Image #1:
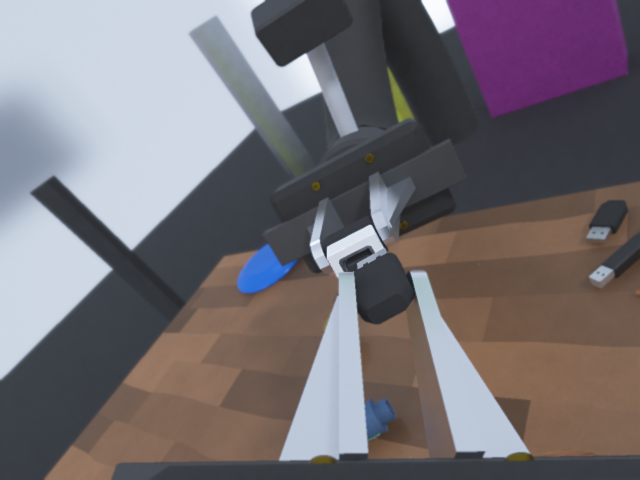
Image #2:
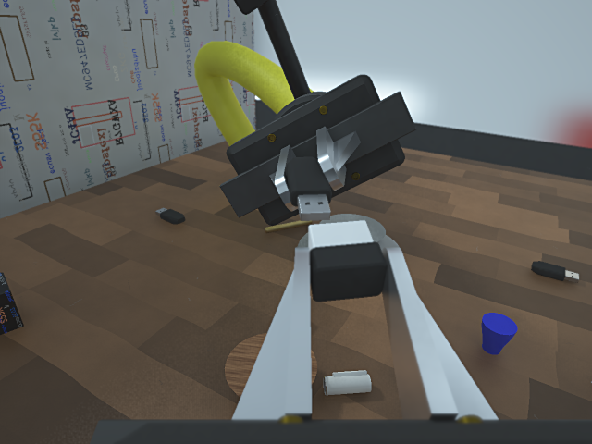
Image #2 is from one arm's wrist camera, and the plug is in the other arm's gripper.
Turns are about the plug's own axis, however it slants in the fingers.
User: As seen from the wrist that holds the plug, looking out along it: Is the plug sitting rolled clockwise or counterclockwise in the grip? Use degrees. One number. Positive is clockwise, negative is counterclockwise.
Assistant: -30
